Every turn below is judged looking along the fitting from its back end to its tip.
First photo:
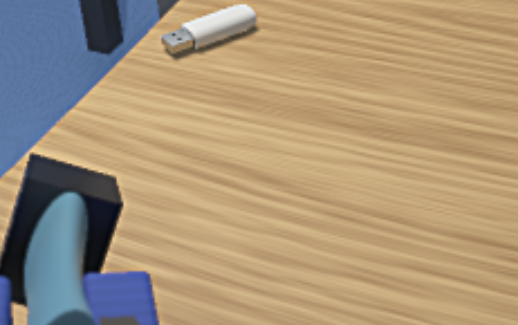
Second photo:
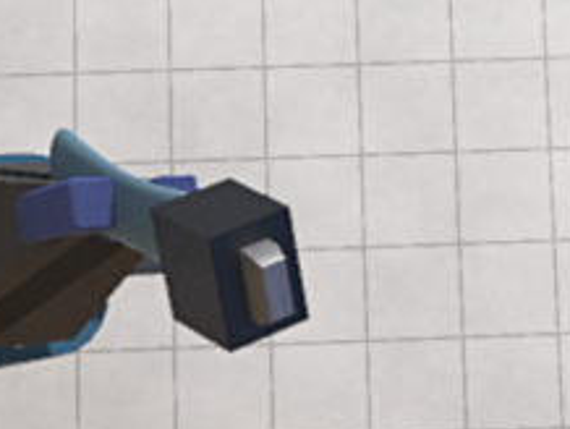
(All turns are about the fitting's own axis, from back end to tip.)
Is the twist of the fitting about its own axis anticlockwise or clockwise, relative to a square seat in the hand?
Clockwise
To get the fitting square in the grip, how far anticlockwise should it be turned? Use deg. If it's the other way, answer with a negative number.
18
